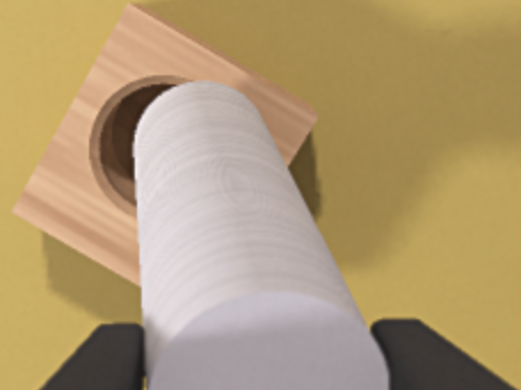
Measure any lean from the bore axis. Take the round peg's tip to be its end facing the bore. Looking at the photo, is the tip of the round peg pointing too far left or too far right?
It's pointing too far left.
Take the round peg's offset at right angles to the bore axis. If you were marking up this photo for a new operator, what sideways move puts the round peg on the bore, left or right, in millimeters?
Left, 8.3 mm
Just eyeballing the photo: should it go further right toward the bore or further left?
It should go further left.
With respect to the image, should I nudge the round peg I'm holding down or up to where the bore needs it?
down
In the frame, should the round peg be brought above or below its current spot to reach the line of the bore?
Below
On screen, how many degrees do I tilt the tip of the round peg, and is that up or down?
8°, down
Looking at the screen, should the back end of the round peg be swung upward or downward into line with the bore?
upward
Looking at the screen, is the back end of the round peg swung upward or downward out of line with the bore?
downward
